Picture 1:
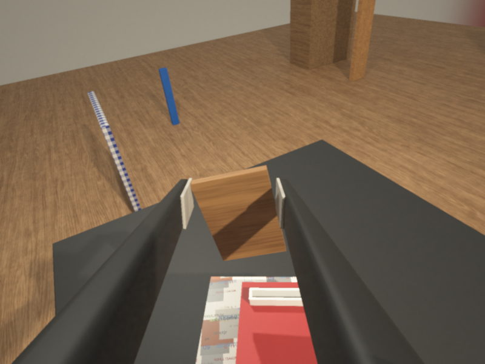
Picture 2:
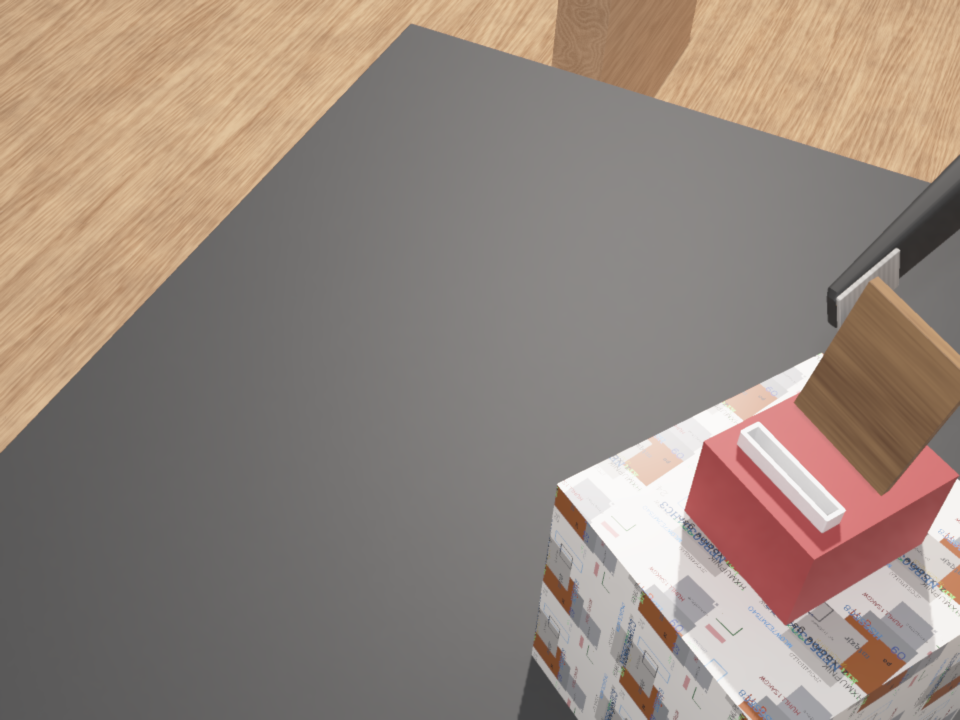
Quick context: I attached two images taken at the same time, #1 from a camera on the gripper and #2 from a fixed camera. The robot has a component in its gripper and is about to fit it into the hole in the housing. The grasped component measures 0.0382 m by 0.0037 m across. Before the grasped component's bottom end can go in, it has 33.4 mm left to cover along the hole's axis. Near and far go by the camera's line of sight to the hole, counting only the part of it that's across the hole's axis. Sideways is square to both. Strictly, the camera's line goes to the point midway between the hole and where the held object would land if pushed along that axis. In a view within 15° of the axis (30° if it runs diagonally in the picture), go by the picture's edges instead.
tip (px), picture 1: x=254, y=253
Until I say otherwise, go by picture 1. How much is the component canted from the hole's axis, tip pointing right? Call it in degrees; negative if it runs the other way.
9
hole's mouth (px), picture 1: x=282, y=293
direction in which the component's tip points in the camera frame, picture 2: [-0.14, 0.58, 0.80]
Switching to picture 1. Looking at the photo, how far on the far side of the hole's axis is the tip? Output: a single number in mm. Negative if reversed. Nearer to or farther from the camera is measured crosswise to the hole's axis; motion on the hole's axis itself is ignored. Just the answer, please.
5.9
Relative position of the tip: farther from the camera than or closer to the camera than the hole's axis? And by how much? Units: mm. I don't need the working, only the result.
5.9 mm farther
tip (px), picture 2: x=840, y=446
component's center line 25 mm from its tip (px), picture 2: x=872, y=400
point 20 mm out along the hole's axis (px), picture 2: x=806, y=431
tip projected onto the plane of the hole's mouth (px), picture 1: x=257, y=286
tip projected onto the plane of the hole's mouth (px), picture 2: x=813, y=510
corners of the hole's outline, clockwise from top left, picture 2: x=746, y=432, x=758, y=426, x=839, y=509, x=827, y=516
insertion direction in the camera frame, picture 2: [-0.05, 0.68, 0.73]
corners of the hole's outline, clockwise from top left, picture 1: x=251, y=290, x=313, y=290, x=314, y=298, x=251, y=297
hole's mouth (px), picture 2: x=791, y=469
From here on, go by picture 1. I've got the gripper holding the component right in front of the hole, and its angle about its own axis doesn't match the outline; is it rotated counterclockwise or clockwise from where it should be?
It's rotated 4° counterclockwise from where it should be.
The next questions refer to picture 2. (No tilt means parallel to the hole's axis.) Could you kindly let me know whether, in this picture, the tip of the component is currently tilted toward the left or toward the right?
The tip is tilted toward the left.
